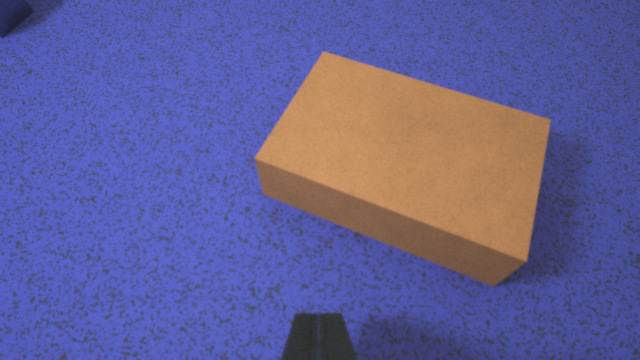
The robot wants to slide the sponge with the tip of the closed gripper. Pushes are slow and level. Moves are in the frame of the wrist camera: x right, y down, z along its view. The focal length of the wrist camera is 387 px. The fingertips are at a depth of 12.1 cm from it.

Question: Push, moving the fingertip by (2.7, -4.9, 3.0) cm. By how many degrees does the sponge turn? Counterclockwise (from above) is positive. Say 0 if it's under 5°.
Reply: 0

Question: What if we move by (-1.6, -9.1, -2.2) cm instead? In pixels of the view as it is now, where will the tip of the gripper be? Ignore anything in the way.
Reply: (254, 25)

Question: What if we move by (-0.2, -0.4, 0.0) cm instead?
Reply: (313, 332)

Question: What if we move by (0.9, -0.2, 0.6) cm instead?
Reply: (345, 332)
